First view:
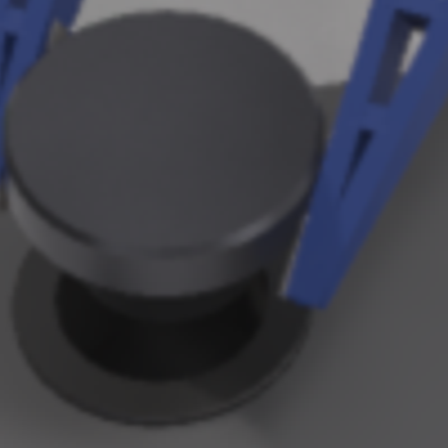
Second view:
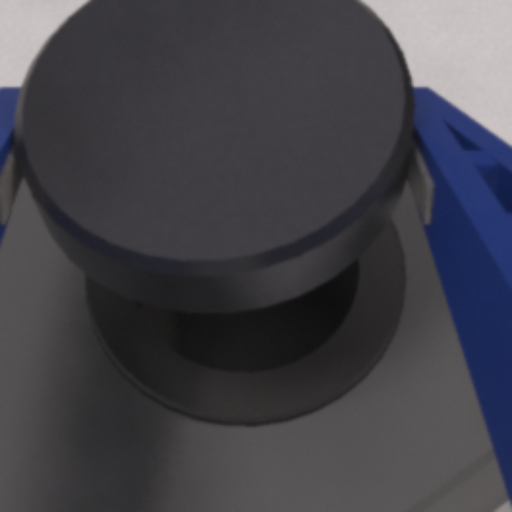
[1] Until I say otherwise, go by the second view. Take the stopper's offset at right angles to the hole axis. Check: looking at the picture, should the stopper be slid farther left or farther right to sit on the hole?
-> Farther right

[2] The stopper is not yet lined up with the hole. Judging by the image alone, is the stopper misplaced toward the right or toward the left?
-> Toward the left

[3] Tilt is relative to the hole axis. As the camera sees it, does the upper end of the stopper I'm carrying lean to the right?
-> No

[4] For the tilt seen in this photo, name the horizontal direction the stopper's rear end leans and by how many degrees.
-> Left, 3°

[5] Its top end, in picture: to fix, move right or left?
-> right
